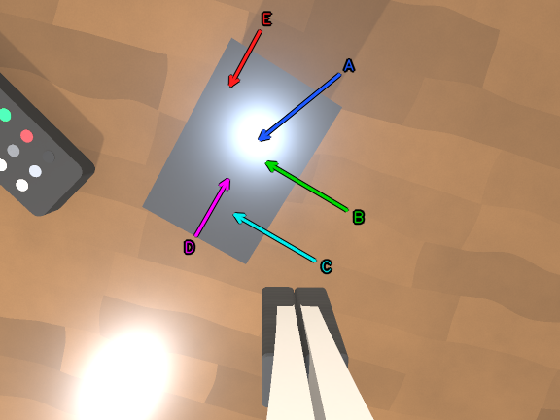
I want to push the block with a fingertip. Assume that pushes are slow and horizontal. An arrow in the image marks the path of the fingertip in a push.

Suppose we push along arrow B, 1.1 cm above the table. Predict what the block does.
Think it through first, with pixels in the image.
The push goes from [346, 210] to [267, 163].
In the image, it goes mostly left.
The center of mass is at [243, 153].
The push's line passes through the center of mass.
Pushing left, through the center of mass, slides it with almost no turn.
Answer: It slides along with almost no turn.
